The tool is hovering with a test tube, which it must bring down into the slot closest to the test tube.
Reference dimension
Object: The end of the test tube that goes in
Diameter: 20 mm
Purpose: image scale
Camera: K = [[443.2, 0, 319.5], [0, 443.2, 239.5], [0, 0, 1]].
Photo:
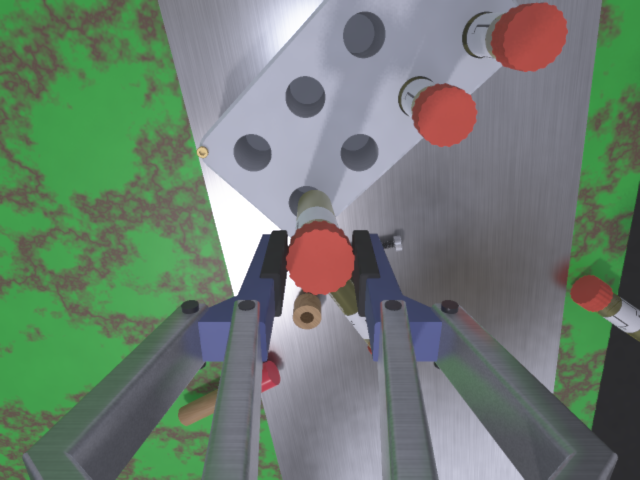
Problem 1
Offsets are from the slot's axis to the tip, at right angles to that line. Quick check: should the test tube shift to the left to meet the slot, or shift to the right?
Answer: It should shift to the left.
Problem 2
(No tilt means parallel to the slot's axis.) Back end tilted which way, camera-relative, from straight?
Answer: Toward the camera.
